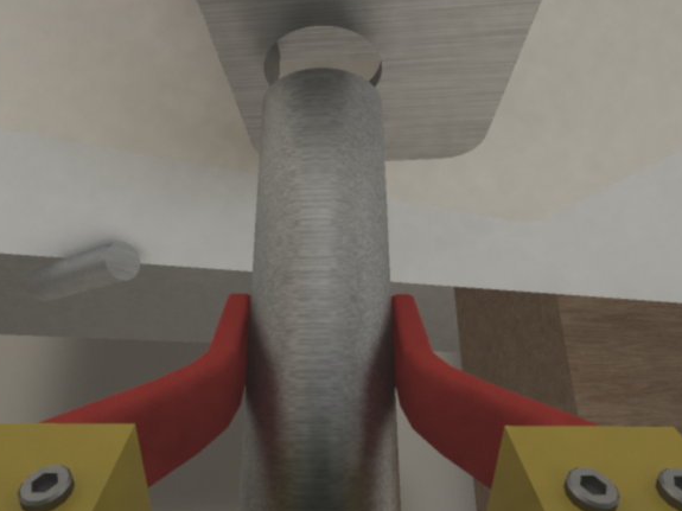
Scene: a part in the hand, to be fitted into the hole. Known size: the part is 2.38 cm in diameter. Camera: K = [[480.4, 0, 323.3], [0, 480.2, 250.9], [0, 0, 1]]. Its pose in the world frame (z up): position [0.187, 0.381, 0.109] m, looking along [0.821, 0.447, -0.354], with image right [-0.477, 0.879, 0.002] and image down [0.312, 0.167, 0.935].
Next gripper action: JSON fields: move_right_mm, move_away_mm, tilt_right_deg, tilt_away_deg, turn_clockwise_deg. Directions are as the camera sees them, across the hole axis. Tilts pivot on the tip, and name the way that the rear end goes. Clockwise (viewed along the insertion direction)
{"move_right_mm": 0.1, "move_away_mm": -0.1, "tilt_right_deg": 0, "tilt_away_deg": 0, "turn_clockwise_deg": 0}
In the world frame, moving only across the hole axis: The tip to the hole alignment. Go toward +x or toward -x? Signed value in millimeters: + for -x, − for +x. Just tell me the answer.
0.2
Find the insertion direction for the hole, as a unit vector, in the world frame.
[0.00, 0.00, -1.00]
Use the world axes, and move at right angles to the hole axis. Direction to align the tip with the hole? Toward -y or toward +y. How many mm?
0.1 mm +y
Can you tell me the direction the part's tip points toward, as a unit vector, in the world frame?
[0.00, 0.01, -1.00]
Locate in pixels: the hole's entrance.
(322, 72)
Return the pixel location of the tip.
(322, 110)
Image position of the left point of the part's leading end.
(262, 109)
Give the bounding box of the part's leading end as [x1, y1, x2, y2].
[262, 67, 382, 143]
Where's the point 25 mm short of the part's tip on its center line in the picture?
(321, 224)
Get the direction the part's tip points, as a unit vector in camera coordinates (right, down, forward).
[0.00, -0.94, 0.35]
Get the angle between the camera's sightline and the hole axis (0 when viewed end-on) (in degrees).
49
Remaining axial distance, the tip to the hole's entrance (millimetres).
9.2 mm
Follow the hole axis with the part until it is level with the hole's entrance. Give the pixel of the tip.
(322, 72)
